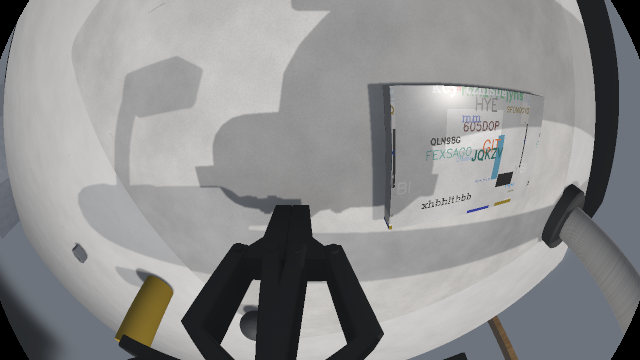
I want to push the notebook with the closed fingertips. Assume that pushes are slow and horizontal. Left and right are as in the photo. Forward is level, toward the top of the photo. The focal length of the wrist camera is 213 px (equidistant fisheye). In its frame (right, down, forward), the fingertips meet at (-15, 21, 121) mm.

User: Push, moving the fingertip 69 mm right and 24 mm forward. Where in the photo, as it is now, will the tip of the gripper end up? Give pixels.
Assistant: (415, 177)

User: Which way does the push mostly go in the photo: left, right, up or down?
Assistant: right

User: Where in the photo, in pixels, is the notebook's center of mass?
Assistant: (479, 153)

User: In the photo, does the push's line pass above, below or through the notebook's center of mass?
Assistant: Through it

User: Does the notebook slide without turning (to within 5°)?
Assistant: Yes.
